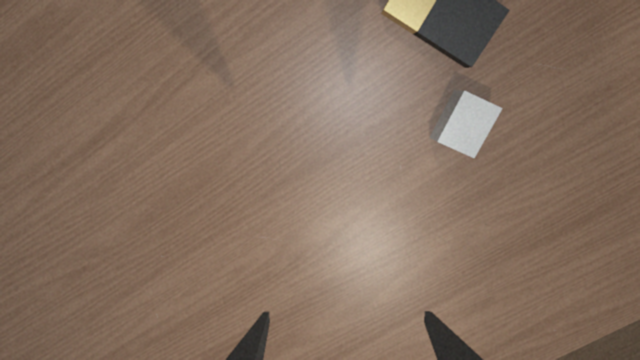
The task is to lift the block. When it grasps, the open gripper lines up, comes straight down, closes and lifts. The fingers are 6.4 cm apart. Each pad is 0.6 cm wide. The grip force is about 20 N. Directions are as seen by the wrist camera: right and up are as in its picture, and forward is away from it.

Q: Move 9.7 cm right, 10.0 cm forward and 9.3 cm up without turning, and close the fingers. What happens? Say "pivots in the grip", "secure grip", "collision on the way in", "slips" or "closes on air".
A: secure grip
